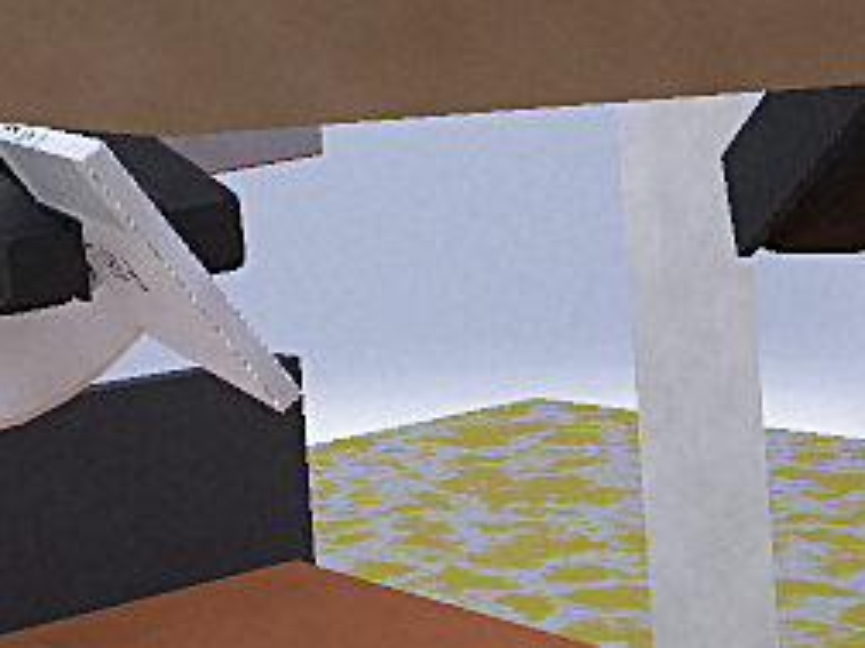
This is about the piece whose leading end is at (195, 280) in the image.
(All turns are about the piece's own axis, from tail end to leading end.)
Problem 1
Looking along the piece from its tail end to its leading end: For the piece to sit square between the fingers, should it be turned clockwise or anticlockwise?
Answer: anticlockwise
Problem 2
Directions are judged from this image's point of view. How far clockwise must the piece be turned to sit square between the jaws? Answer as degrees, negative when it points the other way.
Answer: +31
